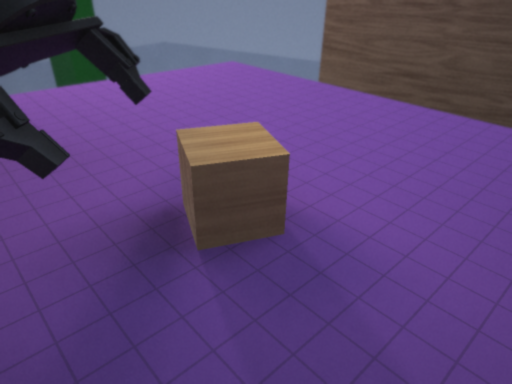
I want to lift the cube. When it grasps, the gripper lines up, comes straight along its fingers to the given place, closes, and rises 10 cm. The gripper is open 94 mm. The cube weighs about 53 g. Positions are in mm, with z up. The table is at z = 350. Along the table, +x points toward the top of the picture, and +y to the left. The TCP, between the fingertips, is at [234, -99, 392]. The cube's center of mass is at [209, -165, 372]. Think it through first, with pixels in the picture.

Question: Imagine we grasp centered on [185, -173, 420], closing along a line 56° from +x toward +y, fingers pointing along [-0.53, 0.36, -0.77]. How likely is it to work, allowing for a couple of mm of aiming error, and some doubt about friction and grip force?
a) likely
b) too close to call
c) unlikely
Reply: Open fingertips: [158, 86] and [357, 130]
Their height above the table: 70 mm
Way in: clear.
Between the pads: nothing. They close 28 mm short of it.
Answer: c
